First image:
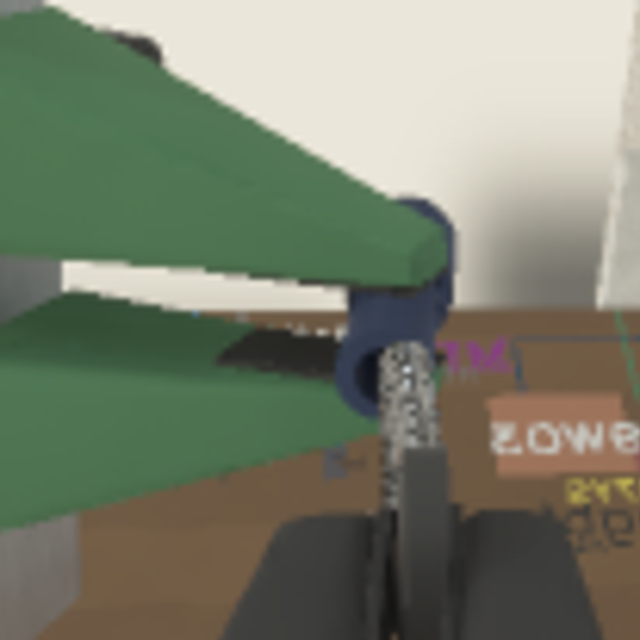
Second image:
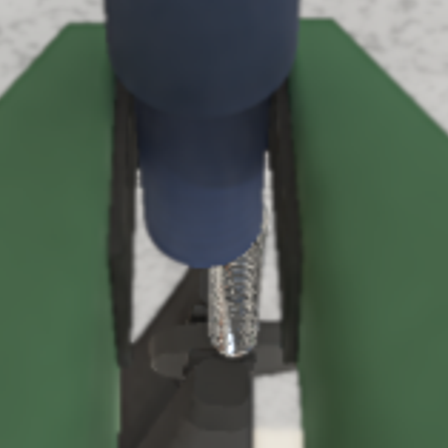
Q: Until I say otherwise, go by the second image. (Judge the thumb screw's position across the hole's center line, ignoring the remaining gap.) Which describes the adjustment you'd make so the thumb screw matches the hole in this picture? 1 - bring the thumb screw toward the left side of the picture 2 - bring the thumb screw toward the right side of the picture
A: 1
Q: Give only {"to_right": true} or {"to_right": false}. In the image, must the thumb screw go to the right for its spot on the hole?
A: {"to_right": false}
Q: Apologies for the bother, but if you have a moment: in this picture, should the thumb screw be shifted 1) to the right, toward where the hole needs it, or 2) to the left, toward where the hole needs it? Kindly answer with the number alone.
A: 2
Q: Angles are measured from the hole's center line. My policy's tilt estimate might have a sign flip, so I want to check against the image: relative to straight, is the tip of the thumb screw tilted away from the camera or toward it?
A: The tip is tilted toward the camera.
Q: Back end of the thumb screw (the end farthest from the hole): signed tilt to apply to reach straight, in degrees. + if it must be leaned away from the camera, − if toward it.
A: -5°
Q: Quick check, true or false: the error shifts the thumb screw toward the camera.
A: False
